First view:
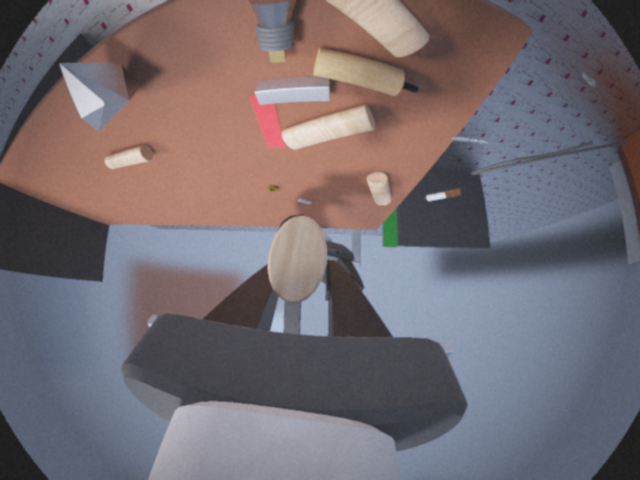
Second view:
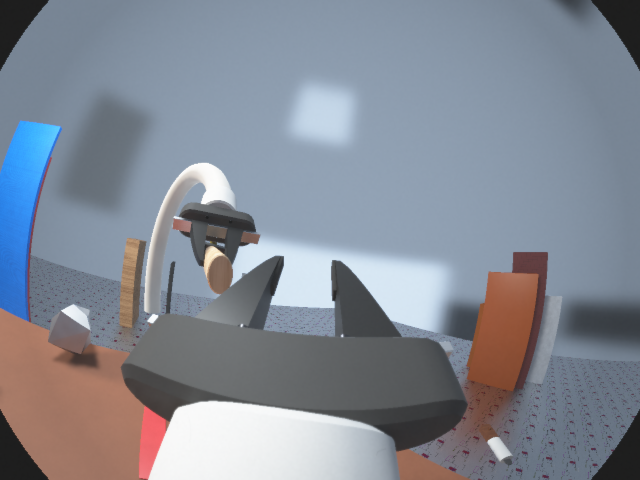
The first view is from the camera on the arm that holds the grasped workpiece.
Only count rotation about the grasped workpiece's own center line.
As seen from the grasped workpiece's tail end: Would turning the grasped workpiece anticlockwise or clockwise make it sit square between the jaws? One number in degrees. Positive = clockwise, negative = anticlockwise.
-4
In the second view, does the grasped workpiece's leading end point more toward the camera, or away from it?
toward
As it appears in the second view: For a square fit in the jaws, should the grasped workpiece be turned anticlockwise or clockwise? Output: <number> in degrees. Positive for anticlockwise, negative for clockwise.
-4
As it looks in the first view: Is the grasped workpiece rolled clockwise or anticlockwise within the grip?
clockwise
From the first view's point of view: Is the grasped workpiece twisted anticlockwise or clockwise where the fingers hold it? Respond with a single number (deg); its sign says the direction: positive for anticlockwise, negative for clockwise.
-4
